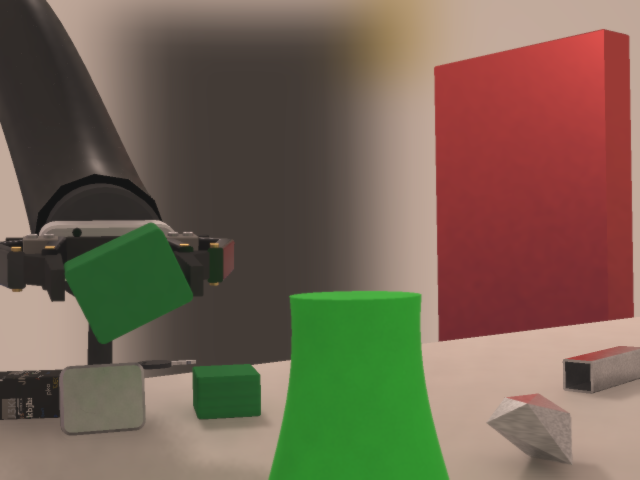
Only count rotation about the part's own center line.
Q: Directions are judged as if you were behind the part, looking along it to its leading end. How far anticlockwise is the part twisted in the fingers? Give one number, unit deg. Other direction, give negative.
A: -25
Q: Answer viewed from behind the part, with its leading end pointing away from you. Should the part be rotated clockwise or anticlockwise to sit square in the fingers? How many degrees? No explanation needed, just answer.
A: anticlockwise, 25°
